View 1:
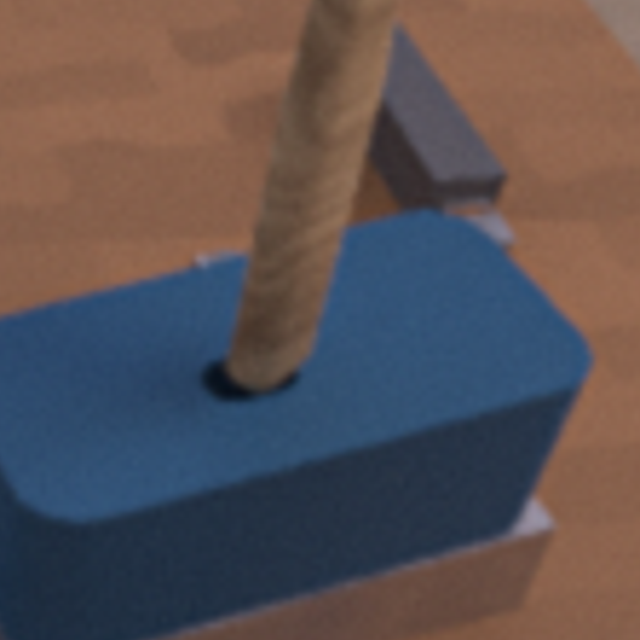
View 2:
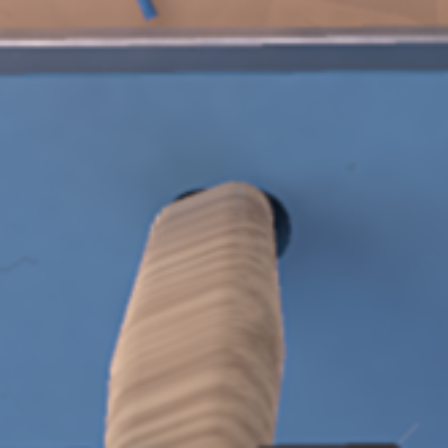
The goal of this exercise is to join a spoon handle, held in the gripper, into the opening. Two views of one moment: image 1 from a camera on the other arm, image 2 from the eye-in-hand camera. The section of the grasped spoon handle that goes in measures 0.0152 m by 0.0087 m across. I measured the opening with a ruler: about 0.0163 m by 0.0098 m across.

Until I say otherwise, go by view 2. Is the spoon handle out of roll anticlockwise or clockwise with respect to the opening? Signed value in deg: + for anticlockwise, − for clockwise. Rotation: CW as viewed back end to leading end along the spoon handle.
20

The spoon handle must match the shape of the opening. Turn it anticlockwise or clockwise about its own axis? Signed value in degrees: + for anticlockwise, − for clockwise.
-20

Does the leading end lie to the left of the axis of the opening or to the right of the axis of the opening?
Left

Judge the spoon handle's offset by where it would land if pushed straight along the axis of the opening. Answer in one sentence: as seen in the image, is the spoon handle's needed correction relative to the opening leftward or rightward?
Its needed correction is rightward.

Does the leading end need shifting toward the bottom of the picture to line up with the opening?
Yes

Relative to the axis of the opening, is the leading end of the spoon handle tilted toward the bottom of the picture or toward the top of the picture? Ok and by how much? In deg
0 degrees

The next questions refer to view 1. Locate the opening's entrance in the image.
[249, 375]

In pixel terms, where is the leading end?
[264, 374]

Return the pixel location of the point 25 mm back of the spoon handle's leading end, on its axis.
[293, 253]

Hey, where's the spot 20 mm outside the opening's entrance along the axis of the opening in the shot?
[271, 280]

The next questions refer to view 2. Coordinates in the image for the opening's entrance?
[226, 228]

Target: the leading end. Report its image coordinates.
[212, 219]

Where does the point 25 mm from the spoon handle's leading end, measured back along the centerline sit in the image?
[206, 273]

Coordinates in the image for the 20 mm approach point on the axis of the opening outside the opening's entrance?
[224, 271]

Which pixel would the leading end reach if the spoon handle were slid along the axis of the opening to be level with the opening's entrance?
[212, 217]

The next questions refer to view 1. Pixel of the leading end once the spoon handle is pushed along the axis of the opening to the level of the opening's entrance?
[263, 378]
